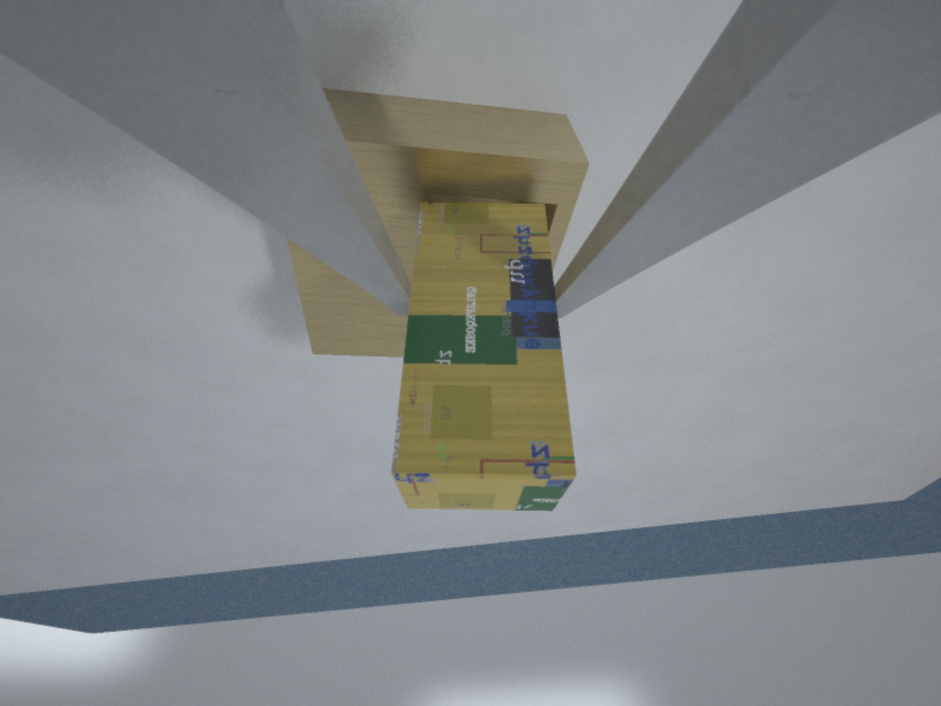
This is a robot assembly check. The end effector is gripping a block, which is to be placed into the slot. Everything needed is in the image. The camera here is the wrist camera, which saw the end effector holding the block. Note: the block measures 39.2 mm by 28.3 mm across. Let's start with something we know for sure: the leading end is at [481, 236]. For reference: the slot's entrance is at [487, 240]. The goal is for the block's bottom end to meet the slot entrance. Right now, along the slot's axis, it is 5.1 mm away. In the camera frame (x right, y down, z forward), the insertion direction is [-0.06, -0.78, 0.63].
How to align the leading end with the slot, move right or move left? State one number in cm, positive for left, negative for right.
-0.21
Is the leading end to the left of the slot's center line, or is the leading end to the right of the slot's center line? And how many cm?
0.21 cm left
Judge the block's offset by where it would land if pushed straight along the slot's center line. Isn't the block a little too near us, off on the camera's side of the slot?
Yes
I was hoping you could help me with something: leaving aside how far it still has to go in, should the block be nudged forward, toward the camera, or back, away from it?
back
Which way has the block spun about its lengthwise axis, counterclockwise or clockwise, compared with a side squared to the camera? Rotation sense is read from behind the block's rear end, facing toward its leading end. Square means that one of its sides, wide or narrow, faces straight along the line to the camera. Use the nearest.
Clockwise
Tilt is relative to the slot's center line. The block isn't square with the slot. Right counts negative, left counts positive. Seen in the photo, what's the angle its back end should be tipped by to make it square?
-5°
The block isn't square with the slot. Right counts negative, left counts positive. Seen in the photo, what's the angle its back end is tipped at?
5°
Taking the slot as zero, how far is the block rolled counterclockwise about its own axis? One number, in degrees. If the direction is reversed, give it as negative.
7
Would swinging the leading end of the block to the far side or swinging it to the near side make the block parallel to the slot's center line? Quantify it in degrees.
6° to the far side
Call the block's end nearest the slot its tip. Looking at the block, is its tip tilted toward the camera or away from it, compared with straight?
toward
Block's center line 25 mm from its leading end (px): [481, 291]
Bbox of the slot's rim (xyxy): [426, 194, 557, 278]
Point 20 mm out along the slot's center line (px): [493, 276]
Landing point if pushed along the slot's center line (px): [480, 227]
